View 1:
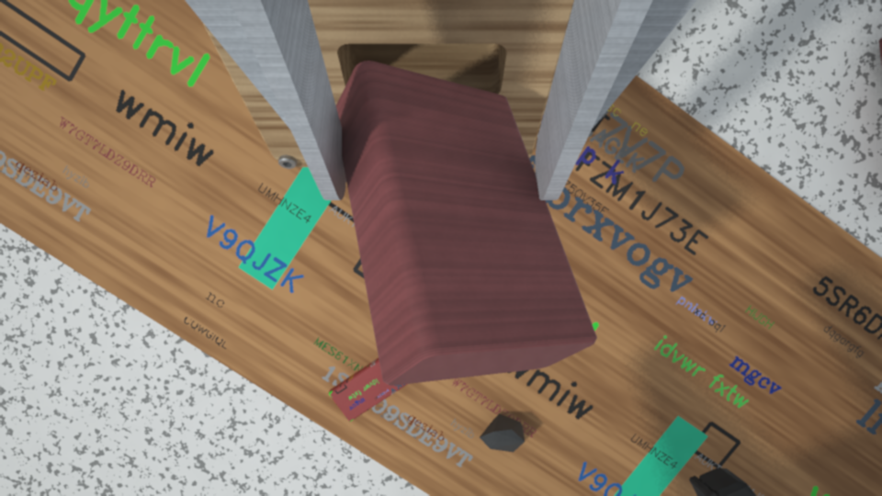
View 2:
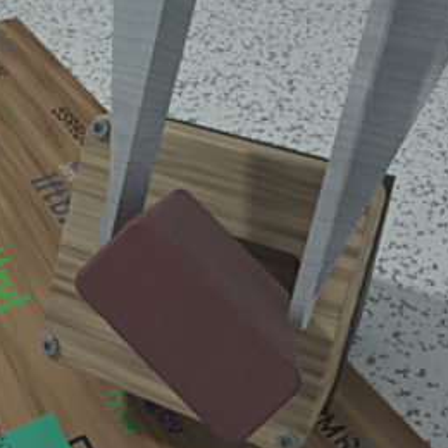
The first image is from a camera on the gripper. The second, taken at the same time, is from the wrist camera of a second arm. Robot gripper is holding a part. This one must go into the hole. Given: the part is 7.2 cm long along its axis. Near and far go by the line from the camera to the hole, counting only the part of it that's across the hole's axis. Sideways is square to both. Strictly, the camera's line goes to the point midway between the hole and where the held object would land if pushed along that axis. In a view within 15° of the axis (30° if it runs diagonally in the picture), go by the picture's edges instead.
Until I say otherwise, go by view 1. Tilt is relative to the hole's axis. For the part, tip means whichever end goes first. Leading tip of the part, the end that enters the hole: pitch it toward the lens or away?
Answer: Toward the lens

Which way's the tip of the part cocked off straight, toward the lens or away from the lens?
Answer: Away

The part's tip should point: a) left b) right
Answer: b

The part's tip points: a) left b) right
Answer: a

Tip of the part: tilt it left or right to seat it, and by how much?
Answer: Right by 13.1°

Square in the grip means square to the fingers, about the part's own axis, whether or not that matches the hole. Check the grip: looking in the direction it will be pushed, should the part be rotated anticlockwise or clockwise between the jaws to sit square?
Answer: It should be rotated anticlockwise between the jaws.

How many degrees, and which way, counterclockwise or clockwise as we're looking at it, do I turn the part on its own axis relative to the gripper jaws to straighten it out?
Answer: 30.3 degrees counterclockwise

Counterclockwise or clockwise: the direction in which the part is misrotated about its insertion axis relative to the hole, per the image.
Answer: clockwise

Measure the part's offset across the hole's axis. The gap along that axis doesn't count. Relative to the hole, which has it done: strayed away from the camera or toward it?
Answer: toward
